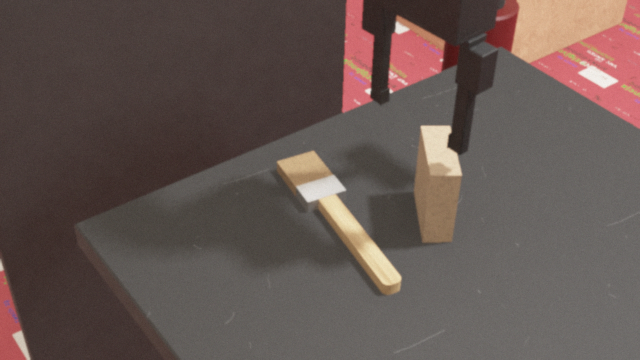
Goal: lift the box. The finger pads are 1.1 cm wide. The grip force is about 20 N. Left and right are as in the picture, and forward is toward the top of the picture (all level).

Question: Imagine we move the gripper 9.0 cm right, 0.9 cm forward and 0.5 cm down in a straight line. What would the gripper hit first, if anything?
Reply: Nothing
